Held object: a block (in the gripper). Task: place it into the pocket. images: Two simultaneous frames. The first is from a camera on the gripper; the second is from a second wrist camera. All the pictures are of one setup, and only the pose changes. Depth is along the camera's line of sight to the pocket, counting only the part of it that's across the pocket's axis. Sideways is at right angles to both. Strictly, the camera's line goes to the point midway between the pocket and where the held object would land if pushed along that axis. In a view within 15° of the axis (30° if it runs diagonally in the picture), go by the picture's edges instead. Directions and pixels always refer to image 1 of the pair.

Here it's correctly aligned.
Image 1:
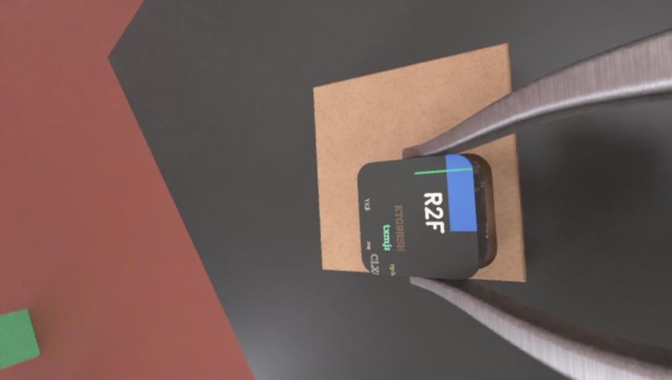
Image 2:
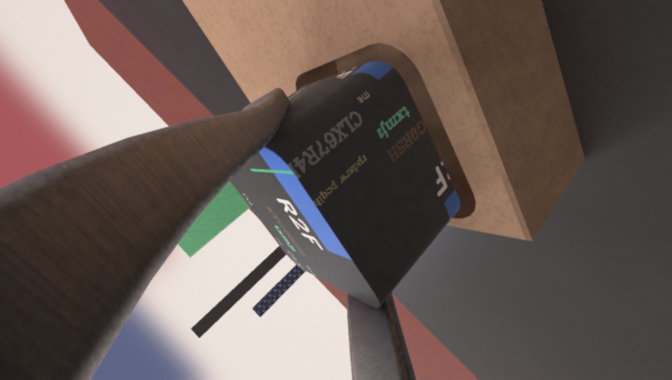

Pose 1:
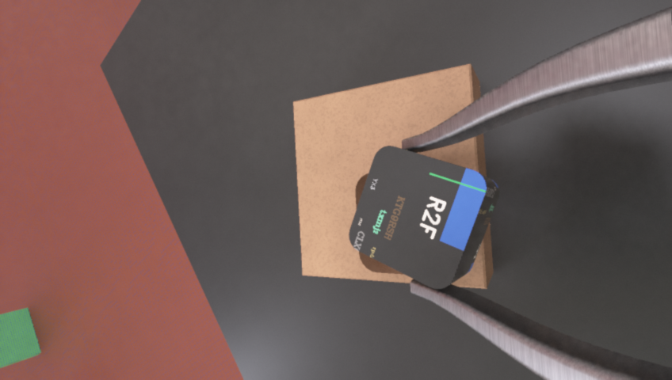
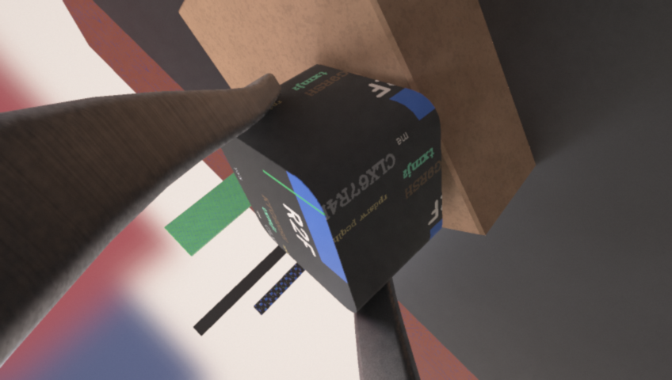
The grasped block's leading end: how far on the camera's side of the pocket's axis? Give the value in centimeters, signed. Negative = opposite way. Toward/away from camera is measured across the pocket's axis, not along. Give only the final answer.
+2.05
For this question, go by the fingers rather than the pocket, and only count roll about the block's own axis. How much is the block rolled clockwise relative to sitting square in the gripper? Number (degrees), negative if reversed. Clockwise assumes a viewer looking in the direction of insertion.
+22
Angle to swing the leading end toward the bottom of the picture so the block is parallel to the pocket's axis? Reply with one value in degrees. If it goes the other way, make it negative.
-5
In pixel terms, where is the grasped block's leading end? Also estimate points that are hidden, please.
[435, 213]
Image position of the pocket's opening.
[404, 222]
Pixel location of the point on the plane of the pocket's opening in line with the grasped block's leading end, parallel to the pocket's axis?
[437, 213]

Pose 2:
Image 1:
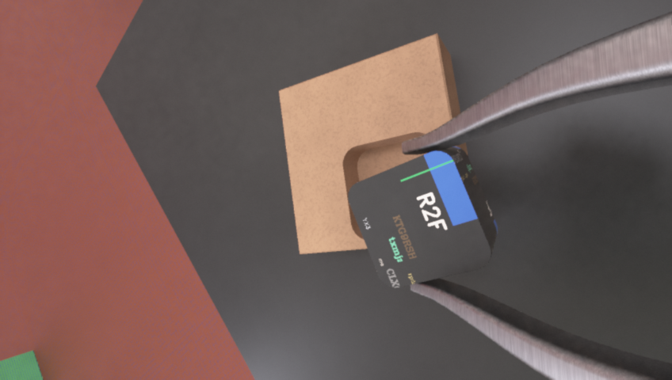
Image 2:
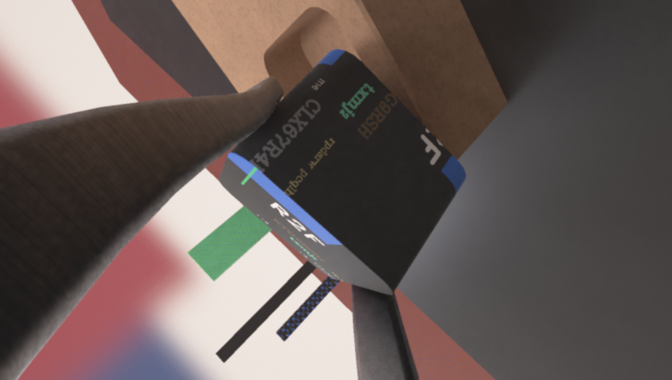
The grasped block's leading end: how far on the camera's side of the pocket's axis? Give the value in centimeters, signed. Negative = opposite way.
+2.78
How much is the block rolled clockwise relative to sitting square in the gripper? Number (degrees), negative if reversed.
-17
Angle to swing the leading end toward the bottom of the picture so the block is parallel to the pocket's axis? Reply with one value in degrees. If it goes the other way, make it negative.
+9
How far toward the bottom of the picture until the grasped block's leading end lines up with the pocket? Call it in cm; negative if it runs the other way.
-1.26
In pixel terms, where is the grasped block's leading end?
[433, 206]
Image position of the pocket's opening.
[390, 187]
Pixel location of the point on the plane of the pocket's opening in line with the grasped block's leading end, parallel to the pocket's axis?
[437, 205]

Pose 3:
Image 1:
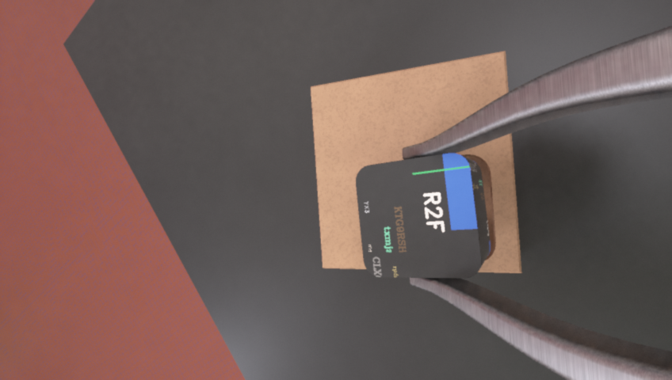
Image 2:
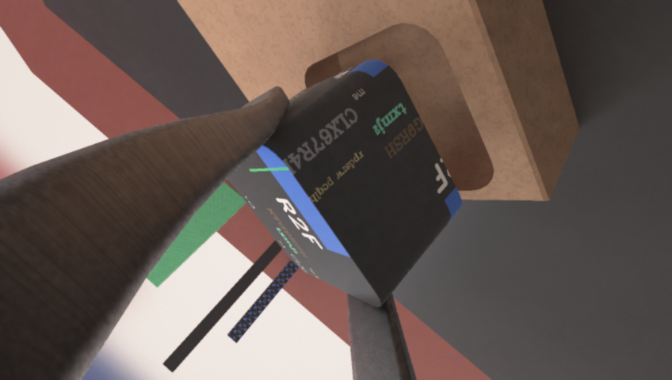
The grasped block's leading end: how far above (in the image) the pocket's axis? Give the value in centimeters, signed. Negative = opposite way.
-0.03
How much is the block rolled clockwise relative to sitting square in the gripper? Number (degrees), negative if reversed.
-3
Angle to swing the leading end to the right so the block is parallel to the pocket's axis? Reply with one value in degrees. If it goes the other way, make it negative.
-7
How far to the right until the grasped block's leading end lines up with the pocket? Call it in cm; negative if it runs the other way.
0.00
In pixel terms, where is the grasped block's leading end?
[433, 212]
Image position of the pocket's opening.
[435, 209]
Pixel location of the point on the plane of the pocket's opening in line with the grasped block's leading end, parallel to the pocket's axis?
[435, 210]
